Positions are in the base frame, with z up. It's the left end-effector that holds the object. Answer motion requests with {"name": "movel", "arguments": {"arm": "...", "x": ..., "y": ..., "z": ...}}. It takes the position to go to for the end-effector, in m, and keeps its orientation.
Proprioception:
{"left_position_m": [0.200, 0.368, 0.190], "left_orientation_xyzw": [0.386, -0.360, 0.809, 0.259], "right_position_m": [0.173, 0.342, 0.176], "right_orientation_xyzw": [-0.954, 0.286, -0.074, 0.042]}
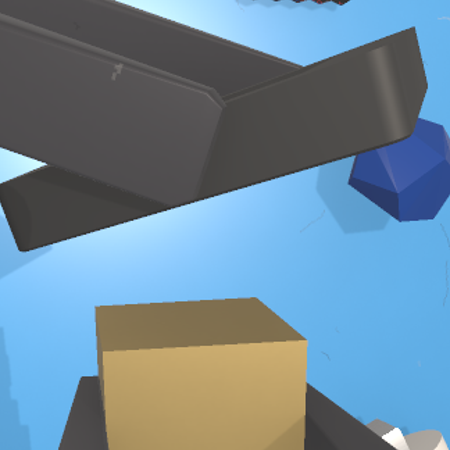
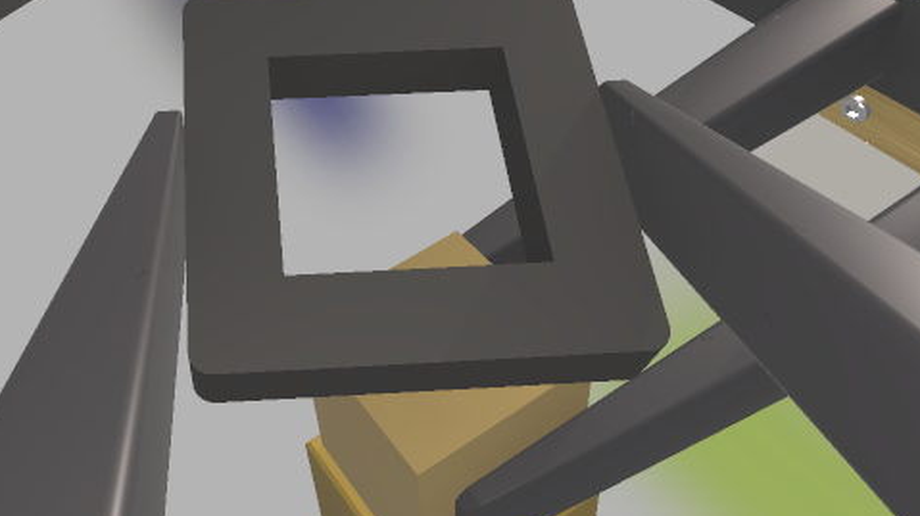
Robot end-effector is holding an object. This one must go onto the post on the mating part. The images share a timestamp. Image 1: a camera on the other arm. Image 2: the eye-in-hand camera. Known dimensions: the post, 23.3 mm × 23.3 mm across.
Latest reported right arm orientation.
[-0.954, 0.286, -0.074, 0.042]
